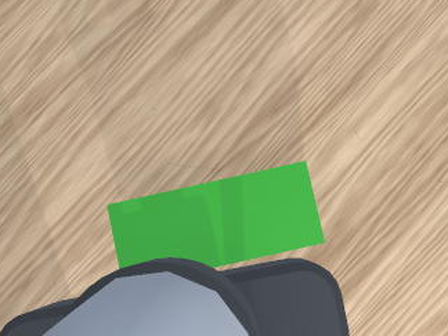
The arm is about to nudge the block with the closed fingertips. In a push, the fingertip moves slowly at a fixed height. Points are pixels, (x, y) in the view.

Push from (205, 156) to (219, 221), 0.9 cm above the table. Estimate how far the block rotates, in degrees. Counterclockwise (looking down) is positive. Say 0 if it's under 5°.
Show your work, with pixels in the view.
In the view, it goes mostly down.
The center of mass is at (218, 224).
The push's line passes through the center of mass.
Pushing down, through the center of mass, slides it with almost no turn.
Answer: 0
